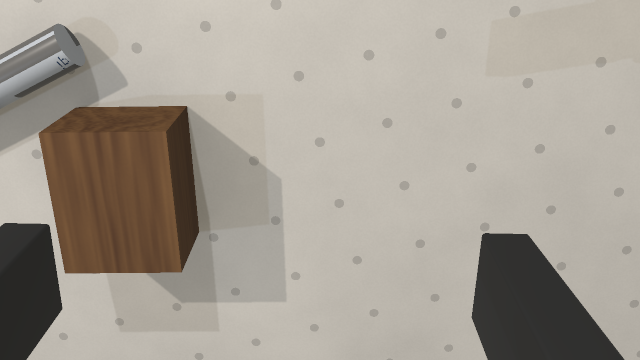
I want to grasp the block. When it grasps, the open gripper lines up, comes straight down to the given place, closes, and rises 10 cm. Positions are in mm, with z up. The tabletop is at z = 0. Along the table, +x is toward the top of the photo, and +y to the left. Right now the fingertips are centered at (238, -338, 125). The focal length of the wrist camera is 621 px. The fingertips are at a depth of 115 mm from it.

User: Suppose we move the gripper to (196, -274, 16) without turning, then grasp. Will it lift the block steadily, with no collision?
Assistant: Yes

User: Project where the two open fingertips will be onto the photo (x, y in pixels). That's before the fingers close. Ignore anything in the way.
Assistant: (20, 221) and (228, 225)

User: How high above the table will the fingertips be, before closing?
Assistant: 16 mm

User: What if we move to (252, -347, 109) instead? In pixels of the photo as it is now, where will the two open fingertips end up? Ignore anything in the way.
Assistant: (122, 166) and (510, 174)

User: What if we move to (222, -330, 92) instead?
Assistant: (87, 258) and (405, 265)

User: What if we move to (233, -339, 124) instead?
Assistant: (69, 289) and (476, 298)
